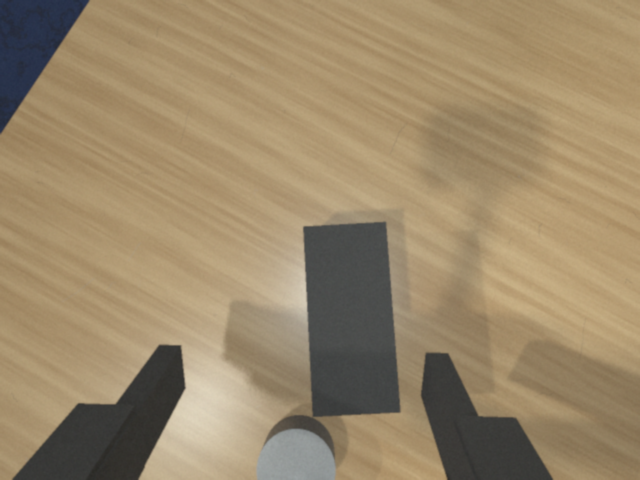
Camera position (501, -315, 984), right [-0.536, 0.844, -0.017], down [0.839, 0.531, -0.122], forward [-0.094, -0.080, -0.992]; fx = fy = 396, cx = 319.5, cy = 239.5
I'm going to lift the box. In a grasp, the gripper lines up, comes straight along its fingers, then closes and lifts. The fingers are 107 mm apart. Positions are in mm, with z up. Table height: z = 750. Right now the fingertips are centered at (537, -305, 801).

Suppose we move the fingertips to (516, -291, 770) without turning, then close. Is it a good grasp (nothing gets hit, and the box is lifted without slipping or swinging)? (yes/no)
yes
